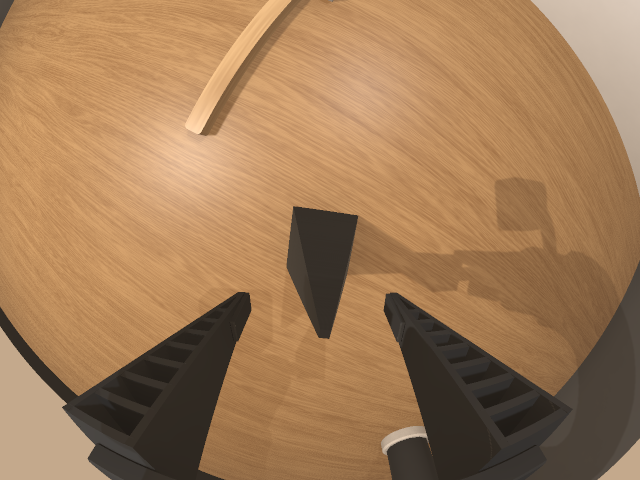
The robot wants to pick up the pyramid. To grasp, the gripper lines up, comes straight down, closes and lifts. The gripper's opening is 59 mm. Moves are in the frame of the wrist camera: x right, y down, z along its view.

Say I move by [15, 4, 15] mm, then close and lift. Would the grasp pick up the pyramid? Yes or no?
Yes

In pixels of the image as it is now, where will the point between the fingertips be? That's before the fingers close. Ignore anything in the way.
[348, 302]

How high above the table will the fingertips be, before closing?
111 mm

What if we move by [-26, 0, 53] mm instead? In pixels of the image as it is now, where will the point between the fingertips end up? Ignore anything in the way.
[277, 282]

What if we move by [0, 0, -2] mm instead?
[317, 304]

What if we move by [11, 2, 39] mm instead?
[336, 289]

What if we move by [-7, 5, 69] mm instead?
[308, 285]

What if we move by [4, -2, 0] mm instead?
[326, 299]

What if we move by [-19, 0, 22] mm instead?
[281, 292]

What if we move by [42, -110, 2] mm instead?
[398, 81]

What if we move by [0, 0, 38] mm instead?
[318, 286]
